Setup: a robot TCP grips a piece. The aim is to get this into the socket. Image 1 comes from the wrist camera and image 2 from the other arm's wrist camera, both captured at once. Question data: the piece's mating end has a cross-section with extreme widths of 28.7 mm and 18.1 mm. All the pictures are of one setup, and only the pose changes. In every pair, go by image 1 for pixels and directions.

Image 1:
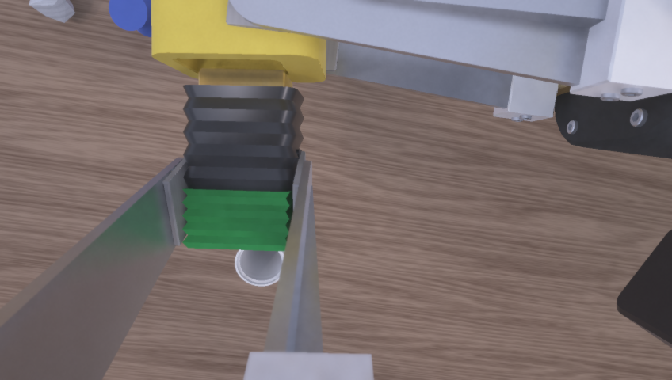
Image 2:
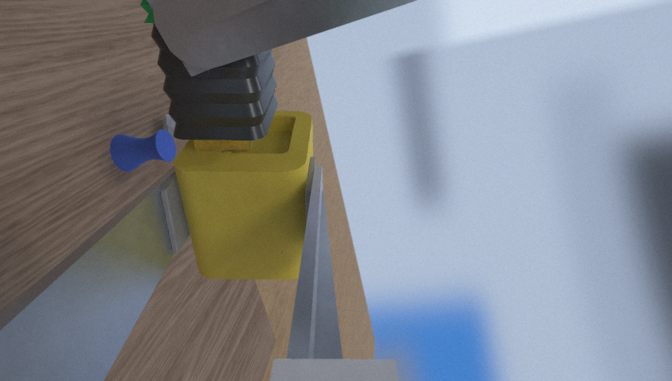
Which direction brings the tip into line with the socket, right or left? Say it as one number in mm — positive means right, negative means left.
-4
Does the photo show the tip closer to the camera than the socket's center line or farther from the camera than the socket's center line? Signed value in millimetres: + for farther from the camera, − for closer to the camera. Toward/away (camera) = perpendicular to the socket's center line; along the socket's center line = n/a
+9
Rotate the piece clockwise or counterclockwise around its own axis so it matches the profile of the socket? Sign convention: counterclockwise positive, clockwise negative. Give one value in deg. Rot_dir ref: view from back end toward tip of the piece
+0.4
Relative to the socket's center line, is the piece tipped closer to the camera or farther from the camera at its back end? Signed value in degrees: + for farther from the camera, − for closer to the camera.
0.0
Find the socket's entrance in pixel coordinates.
[234, 67]
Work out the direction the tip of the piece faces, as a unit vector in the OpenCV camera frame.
[0.03, -1.00, -0.08]
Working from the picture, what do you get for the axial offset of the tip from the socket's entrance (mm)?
0 mm

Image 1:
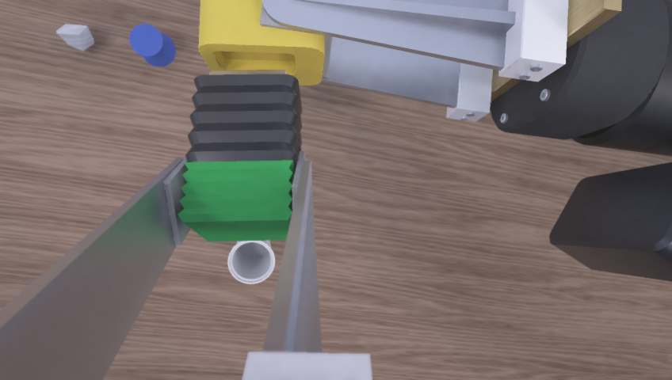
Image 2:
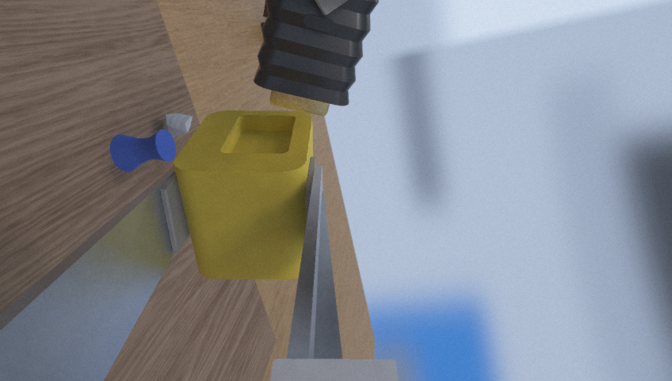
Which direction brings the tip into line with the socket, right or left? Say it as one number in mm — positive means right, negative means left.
+2
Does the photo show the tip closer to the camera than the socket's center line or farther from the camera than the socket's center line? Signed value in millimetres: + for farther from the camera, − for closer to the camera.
-14
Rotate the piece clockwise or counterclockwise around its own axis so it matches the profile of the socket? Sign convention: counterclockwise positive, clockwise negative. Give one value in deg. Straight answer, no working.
-3.4
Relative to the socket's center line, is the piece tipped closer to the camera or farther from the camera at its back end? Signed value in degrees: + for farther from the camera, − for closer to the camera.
-14.3
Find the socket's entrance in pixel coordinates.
[256, 63]
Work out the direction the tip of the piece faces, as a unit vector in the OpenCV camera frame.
[-0.03, -0.94, 0.34]
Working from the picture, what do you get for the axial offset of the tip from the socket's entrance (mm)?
14 mm

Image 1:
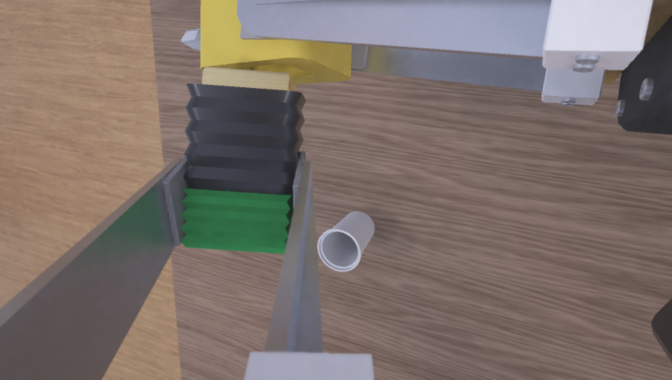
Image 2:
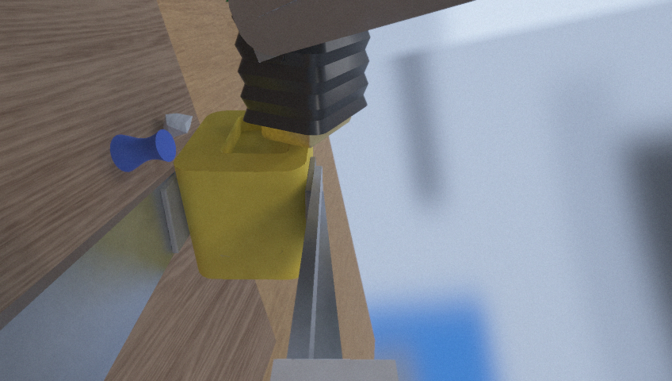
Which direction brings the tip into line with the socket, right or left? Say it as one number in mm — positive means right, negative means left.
+5
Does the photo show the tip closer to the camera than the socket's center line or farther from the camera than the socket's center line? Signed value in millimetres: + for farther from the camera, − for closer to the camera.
-18
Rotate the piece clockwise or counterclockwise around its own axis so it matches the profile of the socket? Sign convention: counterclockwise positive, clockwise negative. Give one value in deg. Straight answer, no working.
+27.8
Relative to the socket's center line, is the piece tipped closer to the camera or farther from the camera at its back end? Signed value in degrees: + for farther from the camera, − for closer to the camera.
+1.9
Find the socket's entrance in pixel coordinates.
[266, 73]
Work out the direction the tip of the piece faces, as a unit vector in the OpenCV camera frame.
[0.07, -0.99, -0.10]
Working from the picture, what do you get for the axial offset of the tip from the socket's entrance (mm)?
5 mm

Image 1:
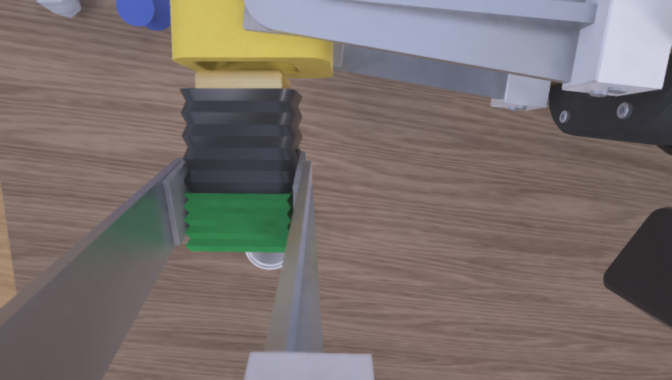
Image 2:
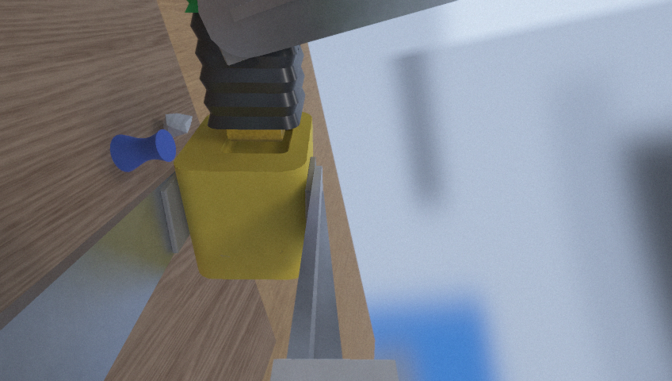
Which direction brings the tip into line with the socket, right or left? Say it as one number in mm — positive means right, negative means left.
+1
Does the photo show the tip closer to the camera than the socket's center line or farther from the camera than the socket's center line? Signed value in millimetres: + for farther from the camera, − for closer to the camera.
0
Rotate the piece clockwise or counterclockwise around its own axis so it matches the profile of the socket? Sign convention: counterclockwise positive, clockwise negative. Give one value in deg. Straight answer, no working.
0.0
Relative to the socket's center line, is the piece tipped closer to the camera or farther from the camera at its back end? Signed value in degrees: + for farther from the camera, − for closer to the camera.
0.0
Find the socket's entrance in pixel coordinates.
[248, 67]
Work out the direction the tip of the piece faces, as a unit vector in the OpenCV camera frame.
[0.01, -0.99, -0.13]
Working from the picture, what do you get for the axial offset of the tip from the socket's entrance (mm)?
2 mm
